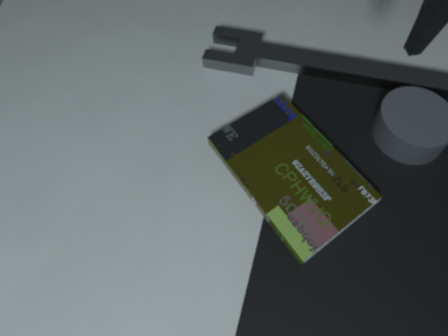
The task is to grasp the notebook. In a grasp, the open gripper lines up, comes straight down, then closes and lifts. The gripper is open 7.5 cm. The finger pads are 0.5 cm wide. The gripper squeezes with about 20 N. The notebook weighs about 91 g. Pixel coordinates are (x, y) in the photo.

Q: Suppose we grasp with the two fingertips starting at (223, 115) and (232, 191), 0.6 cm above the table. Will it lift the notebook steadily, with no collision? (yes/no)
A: no
